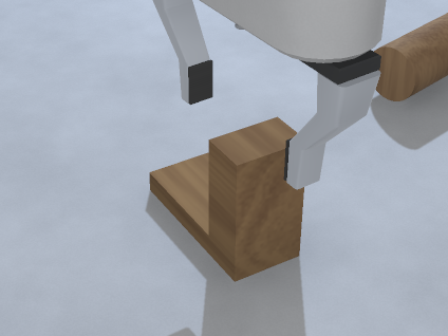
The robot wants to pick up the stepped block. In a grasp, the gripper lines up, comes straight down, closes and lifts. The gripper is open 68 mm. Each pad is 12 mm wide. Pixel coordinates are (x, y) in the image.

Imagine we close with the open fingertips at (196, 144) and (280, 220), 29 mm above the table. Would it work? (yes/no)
yes
